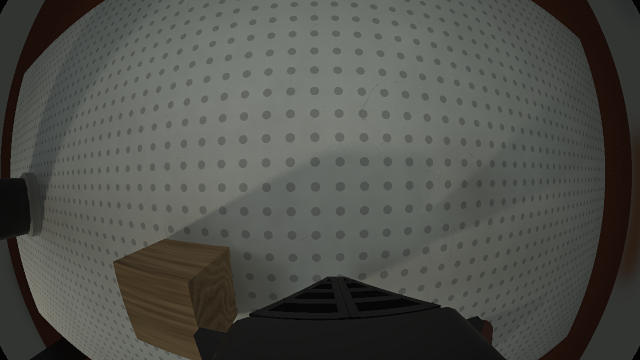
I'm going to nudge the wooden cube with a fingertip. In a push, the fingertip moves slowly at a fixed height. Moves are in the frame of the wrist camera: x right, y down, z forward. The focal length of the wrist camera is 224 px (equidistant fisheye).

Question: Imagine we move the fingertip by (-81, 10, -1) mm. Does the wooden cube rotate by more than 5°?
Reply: No.

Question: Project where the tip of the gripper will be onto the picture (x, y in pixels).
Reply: (193, 293)

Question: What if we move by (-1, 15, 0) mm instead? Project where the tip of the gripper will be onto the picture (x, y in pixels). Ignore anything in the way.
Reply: (333, 313)
